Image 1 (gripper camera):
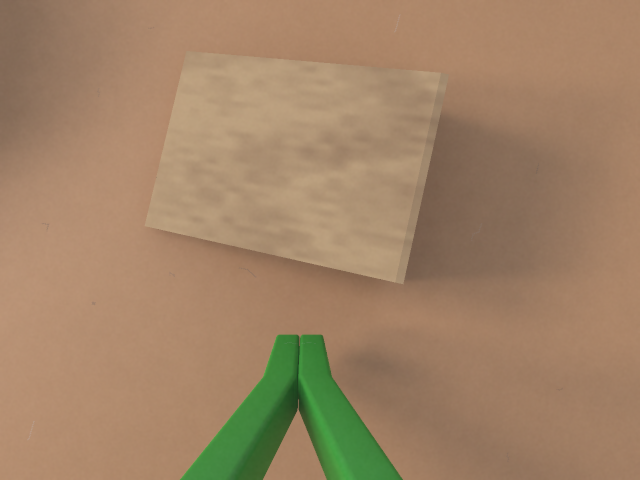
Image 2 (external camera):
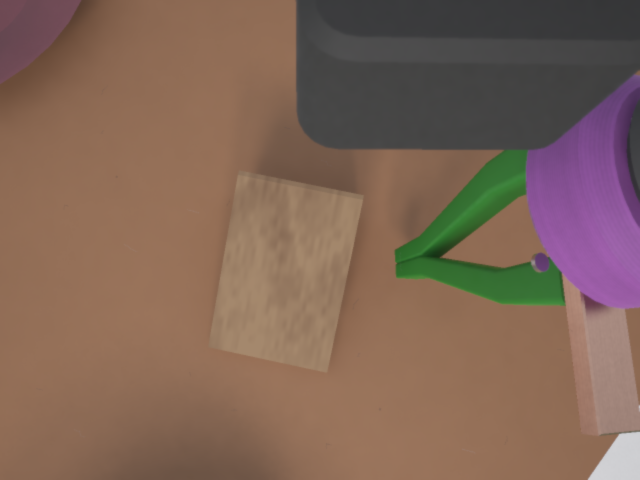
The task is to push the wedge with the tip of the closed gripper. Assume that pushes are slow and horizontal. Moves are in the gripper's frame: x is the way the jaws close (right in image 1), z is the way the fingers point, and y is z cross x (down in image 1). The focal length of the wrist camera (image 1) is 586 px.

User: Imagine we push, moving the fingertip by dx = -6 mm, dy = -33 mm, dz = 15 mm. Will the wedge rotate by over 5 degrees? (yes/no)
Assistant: yes
